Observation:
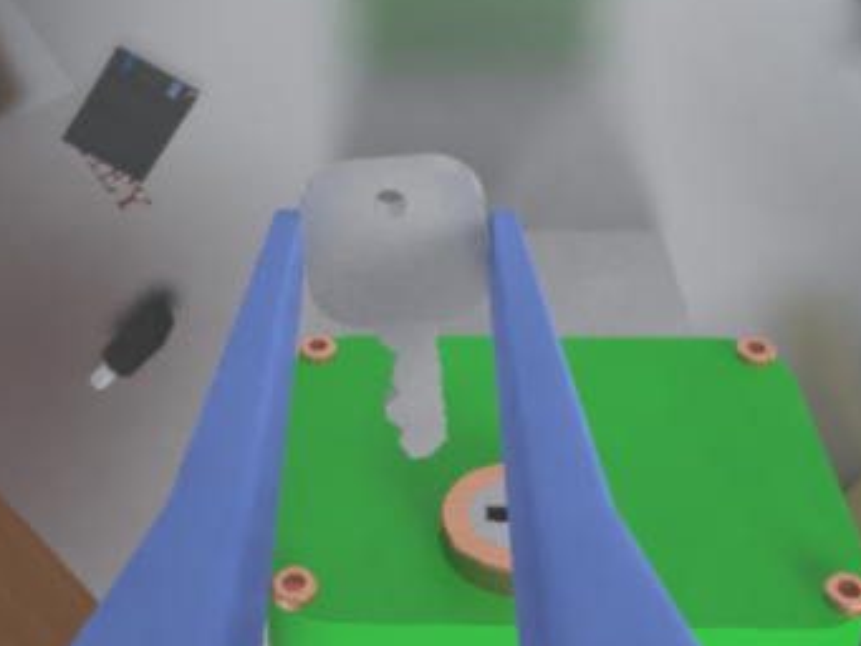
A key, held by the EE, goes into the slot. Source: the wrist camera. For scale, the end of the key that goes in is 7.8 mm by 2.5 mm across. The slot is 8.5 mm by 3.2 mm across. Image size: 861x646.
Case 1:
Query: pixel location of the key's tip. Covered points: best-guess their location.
(419, 450)

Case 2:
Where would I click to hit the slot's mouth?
(514, 514)

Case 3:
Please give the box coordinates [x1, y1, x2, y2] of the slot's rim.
[485, 506, 543, 522]

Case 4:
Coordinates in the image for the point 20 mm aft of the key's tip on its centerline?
(405, 334)

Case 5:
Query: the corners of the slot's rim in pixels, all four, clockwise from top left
(485, 506), (541, 506), (543, 522), (486, 521)

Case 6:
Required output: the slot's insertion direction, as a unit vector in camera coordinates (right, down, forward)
[0.02, 0.86, 0.51]

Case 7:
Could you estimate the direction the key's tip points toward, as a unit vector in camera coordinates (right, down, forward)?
[0.11, 0.86, 0.50]

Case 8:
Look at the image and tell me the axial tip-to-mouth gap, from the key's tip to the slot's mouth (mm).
20

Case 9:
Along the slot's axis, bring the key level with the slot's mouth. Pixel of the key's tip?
(418, 554)

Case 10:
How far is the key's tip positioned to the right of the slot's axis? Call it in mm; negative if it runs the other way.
-14

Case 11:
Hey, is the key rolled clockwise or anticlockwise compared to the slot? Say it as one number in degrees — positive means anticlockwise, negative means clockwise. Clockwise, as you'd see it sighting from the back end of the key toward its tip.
0.0

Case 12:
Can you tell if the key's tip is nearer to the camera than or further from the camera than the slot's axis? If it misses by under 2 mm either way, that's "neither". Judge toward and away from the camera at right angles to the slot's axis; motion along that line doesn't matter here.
nearer

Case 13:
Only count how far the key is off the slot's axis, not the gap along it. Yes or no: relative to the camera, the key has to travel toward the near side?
No

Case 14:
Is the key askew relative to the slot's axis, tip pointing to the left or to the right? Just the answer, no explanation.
right

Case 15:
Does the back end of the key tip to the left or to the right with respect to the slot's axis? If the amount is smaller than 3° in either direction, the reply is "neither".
left

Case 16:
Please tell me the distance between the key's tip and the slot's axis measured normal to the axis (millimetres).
16
